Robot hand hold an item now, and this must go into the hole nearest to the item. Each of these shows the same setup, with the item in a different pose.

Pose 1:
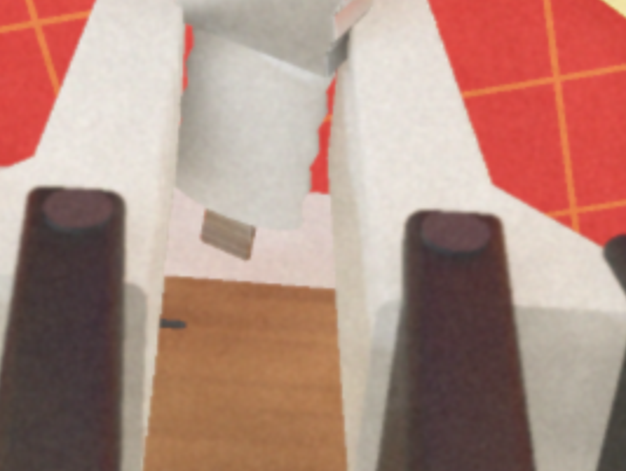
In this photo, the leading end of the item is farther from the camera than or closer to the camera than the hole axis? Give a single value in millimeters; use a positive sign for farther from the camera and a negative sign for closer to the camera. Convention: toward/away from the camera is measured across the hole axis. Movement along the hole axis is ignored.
0.5
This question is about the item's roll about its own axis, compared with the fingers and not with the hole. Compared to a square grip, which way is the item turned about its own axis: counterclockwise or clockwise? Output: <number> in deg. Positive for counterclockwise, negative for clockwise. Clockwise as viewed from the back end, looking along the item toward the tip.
-25.6
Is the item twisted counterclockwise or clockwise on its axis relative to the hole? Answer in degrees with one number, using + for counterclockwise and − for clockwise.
-25.6
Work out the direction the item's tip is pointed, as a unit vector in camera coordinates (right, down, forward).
[-0.17, 0.88, 0.45]

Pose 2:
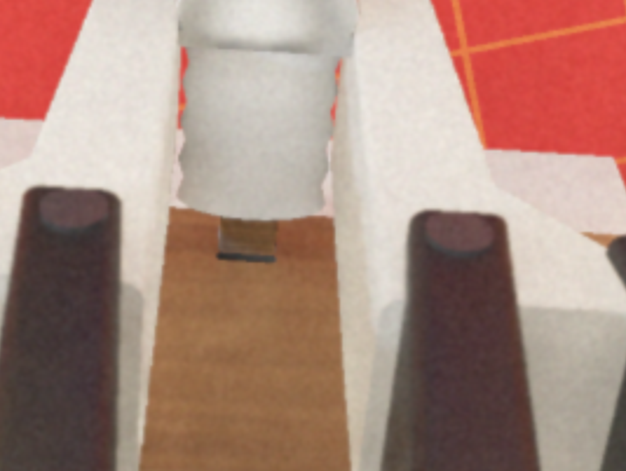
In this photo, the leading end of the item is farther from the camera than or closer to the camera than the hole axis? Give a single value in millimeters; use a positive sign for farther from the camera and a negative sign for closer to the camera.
0.0
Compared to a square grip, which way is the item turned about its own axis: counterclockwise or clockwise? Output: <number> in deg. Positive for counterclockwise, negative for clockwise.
0.0
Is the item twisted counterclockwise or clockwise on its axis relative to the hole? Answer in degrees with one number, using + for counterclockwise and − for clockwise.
0.0
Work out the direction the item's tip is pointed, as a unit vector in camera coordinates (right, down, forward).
[-0.08, 0.89, 0.45]

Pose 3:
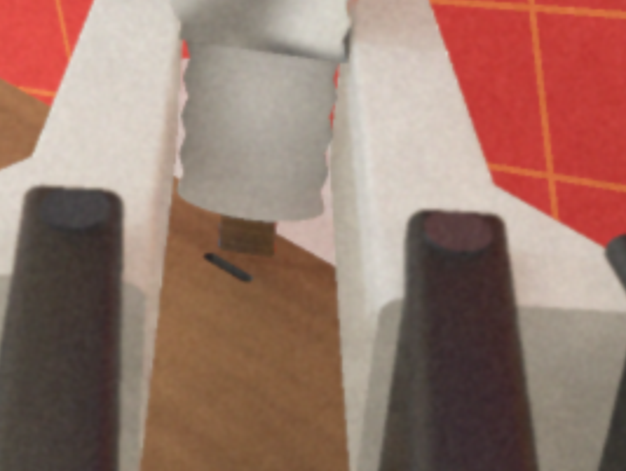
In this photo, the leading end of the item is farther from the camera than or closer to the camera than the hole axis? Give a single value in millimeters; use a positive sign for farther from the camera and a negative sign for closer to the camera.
1.3
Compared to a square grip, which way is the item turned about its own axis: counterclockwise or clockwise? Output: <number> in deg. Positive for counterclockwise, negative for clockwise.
-9.1
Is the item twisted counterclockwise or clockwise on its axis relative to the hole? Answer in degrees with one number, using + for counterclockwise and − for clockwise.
30.4
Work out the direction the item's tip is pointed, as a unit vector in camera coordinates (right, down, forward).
[-0.08, 0.89, 0.45]
